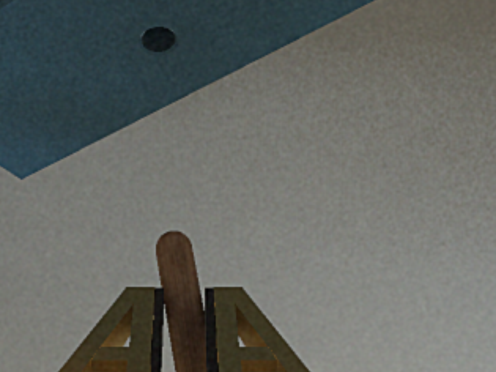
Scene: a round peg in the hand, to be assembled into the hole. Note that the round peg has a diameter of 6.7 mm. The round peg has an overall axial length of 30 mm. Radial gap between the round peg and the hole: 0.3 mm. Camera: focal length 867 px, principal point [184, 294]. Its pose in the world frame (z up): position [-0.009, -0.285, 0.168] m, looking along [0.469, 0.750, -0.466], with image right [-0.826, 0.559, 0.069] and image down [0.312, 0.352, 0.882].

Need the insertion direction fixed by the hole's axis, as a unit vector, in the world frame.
[0.00, 0.00, -1.00]
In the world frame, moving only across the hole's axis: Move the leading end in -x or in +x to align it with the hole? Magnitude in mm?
0 mm
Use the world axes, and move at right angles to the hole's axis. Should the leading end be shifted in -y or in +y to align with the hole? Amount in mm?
1 mm +y
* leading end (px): [171, 233]
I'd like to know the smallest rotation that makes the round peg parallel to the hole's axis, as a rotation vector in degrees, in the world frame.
[4, 4, 0]
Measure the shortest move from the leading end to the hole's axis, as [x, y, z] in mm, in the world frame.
[0.1, 0.8, 0.0]
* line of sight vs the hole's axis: 46°
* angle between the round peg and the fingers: 33°
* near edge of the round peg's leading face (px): [170, 229]
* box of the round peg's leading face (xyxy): [162, 229, 179, 238]
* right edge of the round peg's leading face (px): [179, 232]
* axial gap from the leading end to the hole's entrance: 48 mm
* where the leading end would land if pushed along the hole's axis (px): [157, 39]
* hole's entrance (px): [158, 41]
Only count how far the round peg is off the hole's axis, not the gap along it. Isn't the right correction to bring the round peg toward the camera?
No
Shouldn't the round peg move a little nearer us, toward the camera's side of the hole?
No
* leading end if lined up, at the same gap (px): [173, 235]
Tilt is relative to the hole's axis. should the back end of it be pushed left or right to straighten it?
left
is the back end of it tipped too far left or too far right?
right
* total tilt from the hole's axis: 5°
